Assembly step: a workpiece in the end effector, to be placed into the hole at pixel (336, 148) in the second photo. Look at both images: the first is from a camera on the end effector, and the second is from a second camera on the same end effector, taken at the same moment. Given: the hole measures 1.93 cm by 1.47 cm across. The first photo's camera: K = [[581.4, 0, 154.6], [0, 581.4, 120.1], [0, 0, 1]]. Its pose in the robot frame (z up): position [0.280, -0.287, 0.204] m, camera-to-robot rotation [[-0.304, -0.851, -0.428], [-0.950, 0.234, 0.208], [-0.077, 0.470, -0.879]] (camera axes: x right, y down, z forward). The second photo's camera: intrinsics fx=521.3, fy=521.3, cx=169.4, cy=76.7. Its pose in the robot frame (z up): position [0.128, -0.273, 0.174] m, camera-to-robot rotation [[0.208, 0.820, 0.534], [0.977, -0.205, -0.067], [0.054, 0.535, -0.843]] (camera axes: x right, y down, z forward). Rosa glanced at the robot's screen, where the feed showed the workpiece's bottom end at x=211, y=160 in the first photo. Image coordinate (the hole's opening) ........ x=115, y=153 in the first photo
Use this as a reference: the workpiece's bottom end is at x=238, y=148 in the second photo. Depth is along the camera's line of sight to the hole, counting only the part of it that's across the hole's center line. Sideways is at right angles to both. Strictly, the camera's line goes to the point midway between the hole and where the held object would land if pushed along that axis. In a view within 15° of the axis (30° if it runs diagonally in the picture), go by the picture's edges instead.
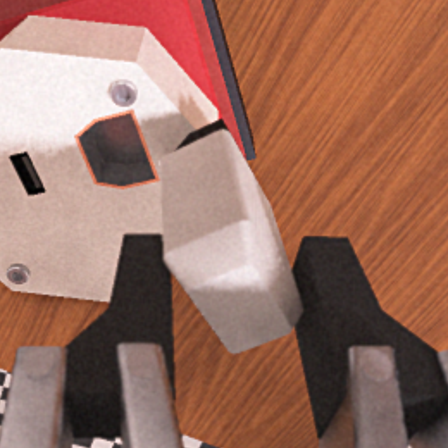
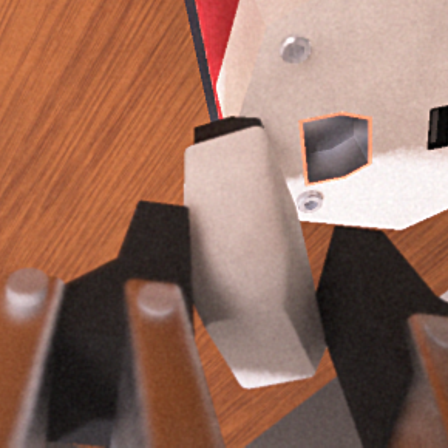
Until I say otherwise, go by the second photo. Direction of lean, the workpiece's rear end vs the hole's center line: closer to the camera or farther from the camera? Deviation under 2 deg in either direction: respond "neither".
Closer
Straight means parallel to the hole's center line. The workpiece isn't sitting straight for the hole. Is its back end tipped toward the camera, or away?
Toward
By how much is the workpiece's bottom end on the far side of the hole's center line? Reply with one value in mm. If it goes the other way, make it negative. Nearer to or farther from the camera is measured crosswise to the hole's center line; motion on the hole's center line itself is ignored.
-11.0
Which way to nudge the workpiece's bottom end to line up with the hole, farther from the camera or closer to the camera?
Farther
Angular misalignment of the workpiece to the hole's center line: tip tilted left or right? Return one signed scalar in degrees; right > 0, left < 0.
+5
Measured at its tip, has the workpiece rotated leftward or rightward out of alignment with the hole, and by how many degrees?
Rightward, 5°
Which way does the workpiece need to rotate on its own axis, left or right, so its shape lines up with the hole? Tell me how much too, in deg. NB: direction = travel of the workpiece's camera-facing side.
11 deg right
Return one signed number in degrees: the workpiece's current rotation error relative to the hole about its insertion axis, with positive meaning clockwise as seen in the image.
-11
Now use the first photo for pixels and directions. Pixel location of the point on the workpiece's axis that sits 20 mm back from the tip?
x=221, y=211
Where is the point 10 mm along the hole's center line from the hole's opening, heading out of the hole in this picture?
x=109, y=176
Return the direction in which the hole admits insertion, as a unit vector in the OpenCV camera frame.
[0.08, -0.47, 0.88]
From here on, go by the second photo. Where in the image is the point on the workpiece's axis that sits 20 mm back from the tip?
x=246, y=214
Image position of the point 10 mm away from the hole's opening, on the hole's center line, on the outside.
x=351, y=178
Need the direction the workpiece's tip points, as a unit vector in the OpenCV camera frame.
[0.04, -0.52, 0.85]
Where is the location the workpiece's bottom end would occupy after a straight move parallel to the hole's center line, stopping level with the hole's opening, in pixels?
x=237, y=144
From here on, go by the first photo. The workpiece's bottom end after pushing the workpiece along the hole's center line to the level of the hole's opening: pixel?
x=211, y=156
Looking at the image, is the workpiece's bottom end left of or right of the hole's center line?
Right
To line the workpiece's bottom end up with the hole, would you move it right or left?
Left
